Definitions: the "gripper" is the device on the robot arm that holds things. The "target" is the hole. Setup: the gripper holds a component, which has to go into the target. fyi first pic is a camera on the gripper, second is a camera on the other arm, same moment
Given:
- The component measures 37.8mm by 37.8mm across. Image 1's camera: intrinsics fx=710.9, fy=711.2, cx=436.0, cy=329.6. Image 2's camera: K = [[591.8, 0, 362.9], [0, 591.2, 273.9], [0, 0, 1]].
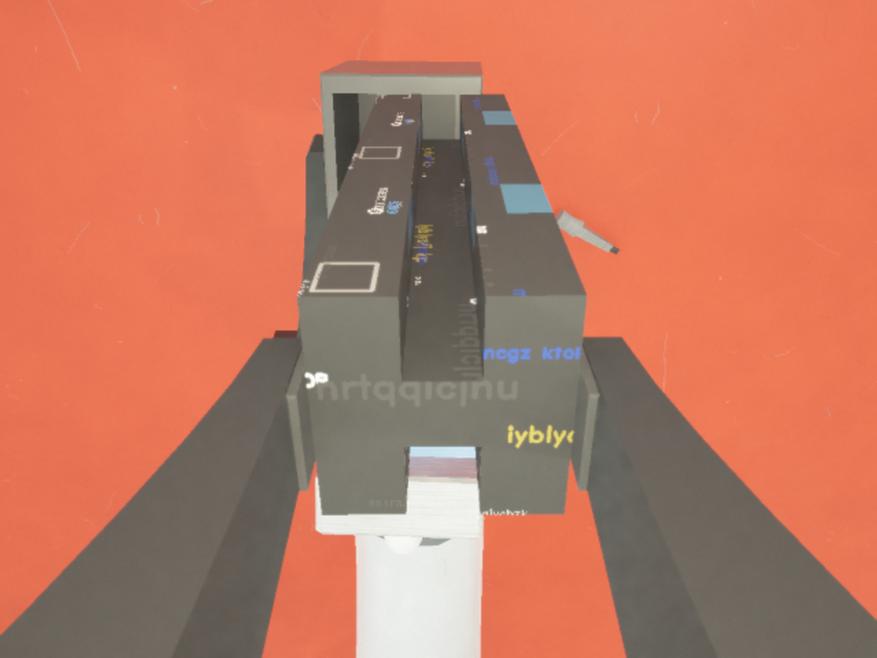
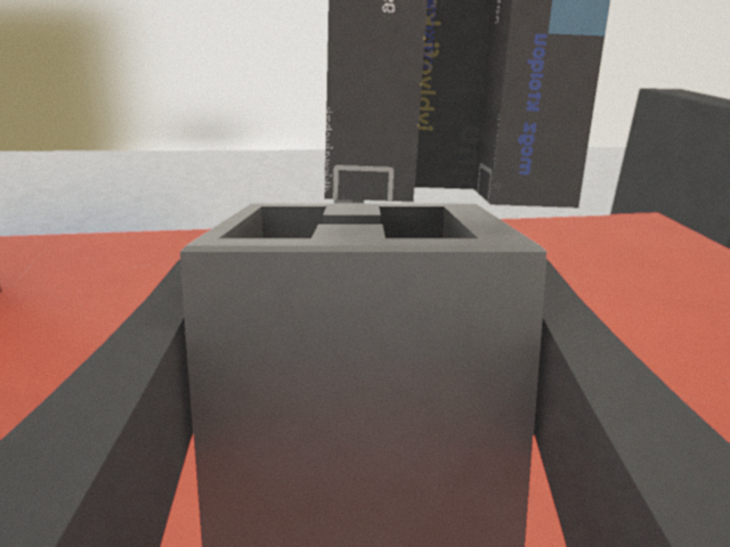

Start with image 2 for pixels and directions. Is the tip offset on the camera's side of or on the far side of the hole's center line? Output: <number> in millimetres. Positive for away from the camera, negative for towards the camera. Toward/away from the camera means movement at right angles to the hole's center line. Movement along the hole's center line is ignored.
2

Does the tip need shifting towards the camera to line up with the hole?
Yes
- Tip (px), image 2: x=435, y=183
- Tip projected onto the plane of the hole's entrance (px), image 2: x=434, y=218
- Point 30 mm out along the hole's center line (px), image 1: x=384, y=177

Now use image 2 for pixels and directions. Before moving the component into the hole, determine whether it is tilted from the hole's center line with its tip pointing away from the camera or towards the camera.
Away

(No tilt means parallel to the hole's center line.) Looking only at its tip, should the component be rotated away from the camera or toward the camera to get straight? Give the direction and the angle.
Toward the camera, 4°

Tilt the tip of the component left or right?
Right
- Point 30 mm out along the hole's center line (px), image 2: x=350, y=41
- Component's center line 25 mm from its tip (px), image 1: x=441, y=181
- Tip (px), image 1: x=441, y=157
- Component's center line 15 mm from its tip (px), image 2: x=442, y=95

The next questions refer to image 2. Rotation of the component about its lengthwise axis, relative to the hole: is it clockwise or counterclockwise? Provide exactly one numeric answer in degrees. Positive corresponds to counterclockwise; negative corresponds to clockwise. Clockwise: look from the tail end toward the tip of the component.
1
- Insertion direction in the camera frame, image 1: [0.04, -0.42, 0.91]
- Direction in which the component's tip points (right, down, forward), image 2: [-0.04, 0.95, 0.31]
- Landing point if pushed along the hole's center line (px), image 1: x=442, y=153

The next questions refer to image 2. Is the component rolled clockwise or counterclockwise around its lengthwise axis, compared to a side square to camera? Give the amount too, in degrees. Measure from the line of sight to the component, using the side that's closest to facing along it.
8° counterclockwise
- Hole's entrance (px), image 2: x=351, y=219
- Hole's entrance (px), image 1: x=395, y=156

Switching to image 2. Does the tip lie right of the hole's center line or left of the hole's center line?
Right

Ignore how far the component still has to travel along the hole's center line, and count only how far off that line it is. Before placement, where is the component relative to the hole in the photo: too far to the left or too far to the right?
It's too far to the right.
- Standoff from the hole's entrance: 6 mm
